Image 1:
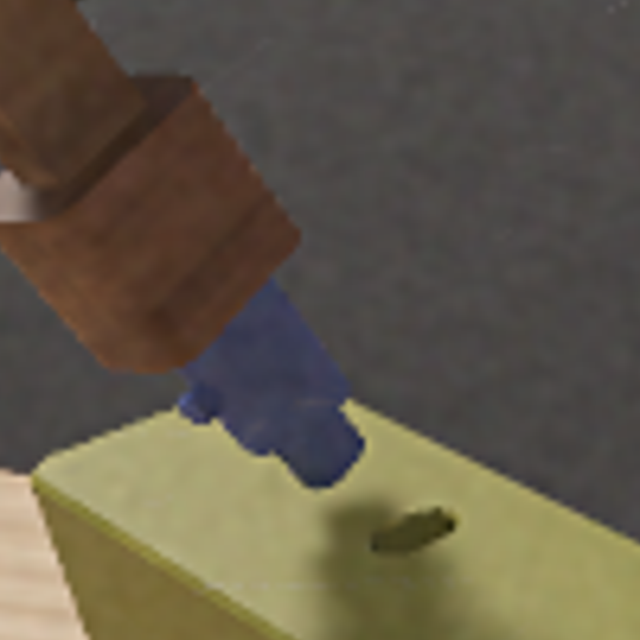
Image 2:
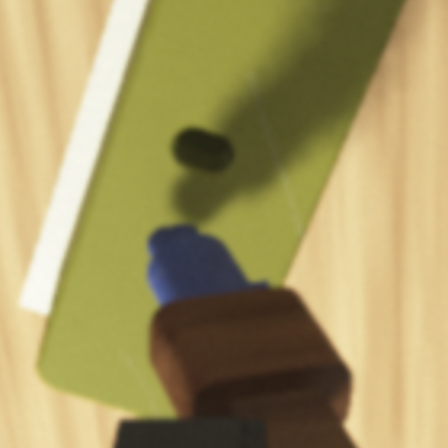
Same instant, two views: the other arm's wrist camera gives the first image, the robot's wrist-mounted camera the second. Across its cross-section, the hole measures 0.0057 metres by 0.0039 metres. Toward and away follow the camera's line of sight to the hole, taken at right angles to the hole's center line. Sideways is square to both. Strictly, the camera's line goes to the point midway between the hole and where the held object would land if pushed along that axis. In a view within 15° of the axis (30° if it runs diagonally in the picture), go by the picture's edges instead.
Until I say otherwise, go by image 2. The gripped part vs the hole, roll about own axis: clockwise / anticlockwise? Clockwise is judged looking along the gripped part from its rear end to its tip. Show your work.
Across its tip, its midline runs from [146, 243] to [199, 237]
Matched to the hole, that would run from [147, 235] to [198, 245]
So it's rolled about 19° anticlockwise
=> Anticlockwise

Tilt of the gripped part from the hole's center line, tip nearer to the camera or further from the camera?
Nearer

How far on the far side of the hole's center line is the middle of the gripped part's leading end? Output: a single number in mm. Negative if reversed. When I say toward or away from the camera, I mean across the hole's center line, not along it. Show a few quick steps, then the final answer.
Image 2: tip at [173, 240], hole at [203, 151]
Image 1: tip at [334, 463], hole at [413, 531]
Let g be the gap along the axis, d the offset away from image 2's camera, and s the offset to the right in image 2
s ≈ -2.3 mm
In image 2 it looks 8.4 mm out along the axis: 0.35 g + 0.94 d + 0.02 s = 8.4
In image 1 it looks 5.8 mm out along the axis: 0.87 g + 0.37 d - 0.34 s = 5.8
Solving: g = 2.3 mm, d = 8.1 mm
=> 8.1

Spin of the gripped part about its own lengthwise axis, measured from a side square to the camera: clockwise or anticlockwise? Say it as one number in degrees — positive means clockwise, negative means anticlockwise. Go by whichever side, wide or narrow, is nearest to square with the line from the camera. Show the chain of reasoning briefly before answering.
Across its tip, its midline runs from [146, 243] to [199, 237]
Square to the camera, that would run from [149, 254] to [197, 226]
So it's rolled about 28° clockwise
=> 28

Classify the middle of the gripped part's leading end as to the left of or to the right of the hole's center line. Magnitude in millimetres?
2.3 mm left

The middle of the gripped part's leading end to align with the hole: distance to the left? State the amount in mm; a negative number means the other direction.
-2.3
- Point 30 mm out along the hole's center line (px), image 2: [197, 294]
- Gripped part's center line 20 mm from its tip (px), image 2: [242, 356]
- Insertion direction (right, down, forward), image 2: [-0.05, -0.58, 0.82]
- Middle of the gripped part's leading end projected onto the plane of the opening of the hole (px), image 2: [174, 230]
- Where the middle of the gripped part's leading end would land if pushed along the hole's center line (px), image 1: [342, 492]

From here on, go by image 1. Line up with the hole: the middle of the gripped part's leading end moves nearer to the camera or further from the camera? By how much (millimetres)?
7.6 mm nearer

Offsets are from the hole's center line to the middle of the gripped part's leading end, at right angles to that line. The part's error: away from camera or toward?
Away from the camera.
